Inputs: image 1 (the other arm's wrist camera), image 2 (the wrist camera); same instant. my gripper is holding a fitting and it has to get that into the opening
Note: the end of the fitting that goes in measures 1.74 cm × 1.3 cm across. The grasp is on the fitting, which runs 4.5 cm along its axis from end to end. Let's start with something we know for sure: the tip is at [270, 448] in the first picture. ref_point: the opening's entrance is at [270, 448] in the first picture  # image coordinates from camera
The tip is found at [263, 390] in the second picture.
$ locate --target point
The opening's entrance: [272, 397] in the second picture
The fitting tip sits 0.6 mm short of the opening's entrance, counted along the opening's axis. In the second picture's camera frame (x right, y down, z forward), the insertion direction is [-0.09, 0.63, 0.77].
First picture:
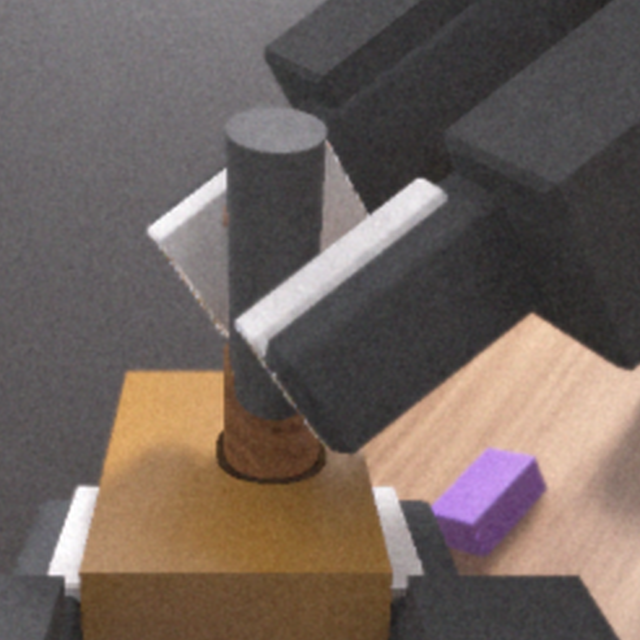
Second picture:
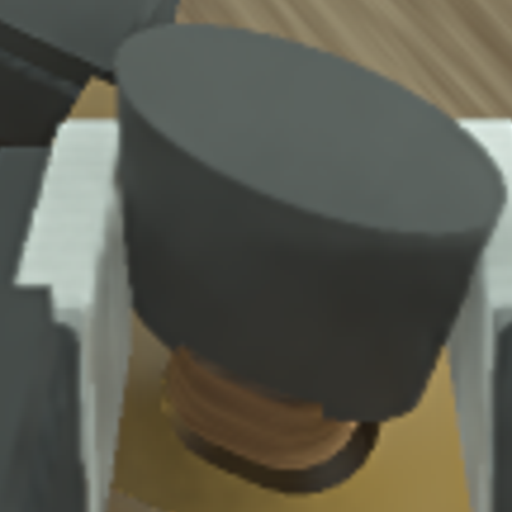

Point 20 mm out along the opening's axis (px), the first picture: [272, 317]
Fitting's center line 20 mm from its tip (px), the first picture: [272, 316]
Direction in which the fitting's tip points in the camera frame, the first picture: [0.00, 0.92, 0.39]
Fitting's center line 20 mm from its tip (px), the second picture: [280, 287]
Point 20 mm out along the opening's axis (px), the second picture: [290, 296]
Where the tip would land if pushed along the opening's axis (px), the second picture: [262, 392]
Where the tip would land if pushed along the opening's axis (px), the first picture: [270, 452]

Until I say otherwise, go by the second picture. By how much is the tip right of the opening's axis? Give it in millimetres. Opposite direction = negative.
-0.9

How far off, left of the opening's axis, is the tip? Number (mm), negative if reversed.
0.9

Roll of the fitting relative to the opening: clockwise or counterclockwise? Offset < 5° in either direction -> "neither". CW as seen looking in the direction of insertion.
neither

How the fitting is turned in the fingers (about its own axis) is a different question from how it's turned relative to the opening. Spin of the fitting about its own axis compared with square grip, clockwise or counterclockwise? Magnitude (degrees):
Clockwise, 23°

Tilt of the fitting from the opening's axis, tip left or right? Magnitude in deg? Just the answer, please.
0°
